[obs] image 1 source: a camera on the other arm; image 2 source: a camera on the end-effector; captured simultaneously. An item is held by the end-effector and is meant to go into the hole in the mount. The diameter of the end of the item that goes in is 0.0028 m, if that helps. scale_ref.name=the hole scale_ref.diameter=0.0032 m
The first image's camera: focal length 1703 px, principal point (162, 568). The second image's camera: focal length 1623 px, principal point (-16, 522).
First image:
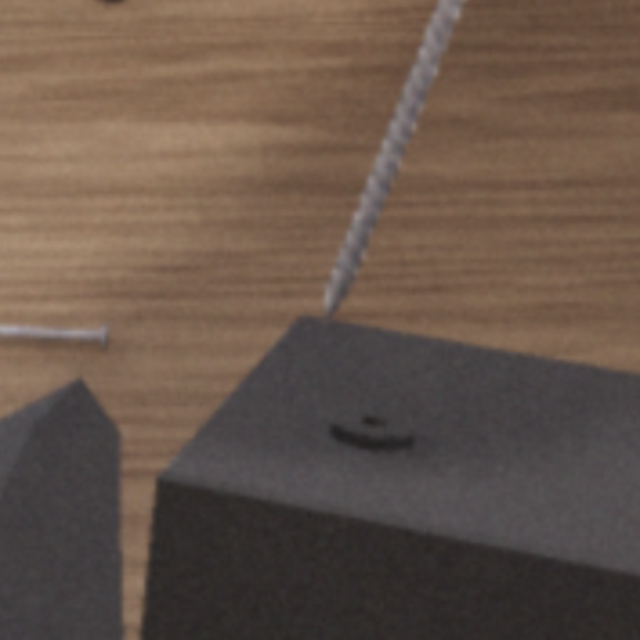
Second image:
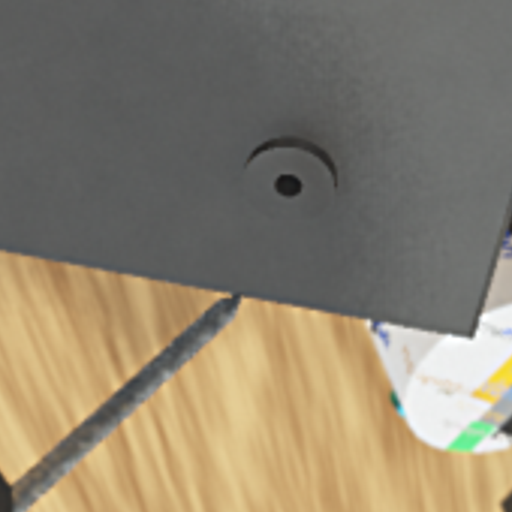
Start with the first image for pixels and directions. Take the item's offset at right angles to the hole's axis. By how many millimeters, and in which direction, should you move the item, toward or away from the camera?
3.6 mm toward the camera
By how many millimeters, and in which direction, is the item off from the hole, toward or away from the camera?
3.6 mm away from the camera
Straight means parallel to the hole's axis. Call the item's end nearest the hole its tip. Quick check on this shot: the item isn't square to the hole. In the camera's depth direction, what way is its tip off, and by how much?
Toward the camera, 16°
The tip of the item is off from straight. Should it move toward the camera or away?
away
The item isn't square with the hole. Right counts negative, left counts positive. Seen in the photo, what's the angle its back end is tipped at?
-13°
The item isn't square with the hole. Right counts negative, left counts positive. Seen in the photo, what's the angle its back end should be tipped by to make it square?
13°
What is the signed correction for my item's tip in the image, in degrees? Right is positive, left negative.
13°
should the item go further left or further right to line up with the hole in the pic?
further right
